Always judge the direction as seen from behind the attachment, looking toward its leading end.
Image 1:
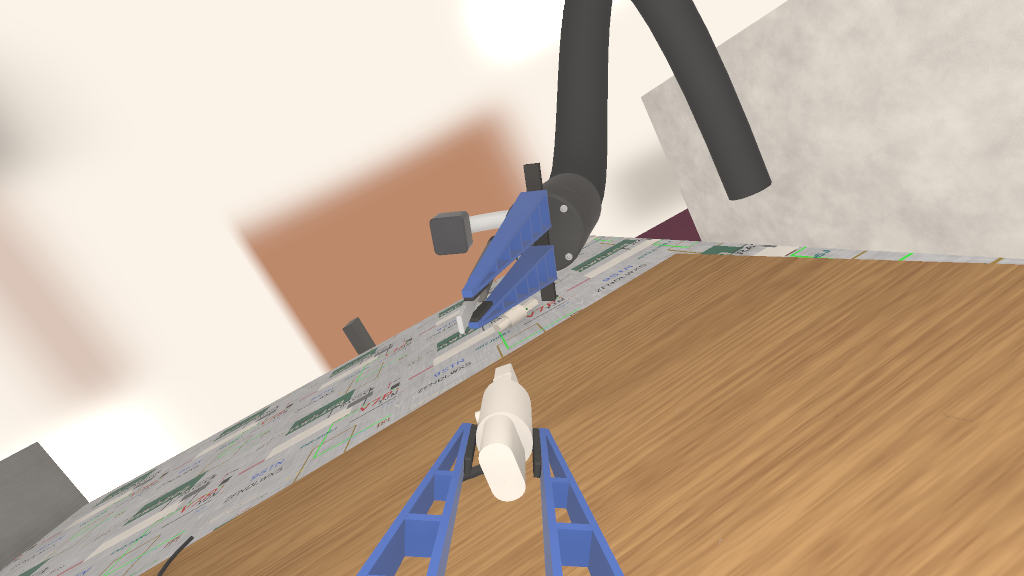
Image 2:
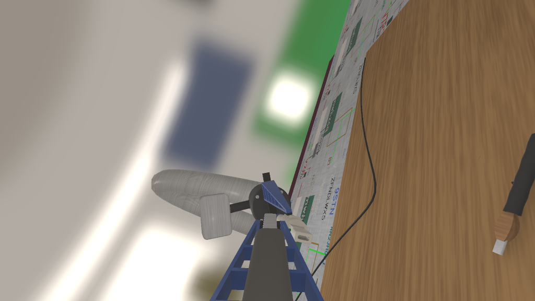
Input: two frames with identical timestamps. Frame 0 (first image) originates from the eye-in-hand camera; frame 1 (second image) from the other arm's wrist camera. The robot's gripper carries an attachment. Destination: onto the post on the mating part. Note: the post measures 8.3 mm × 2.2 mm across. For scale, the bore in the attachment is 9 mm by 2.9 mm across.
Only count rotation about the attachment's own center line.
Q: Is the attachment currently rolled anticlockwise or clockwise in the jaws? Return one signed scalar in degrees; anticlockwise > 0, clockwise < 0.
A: +24
